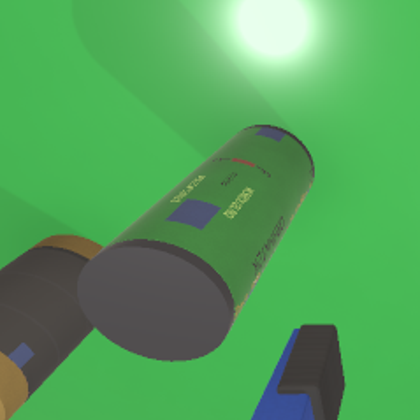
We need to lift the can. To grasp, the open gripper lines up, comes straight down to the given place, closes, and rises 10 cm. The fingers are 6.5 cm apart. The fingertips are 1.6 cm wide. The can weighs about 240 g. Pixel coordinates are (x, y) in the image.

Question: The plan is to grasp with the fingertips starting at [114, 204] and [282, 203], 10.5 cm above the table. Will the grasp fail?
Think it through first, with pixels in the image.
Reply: Way in: clear.
The fingers overlap it by 2.9 cm from their tips.
They only catch its edge, so the first finger pushes it aside.
Answer: Yes
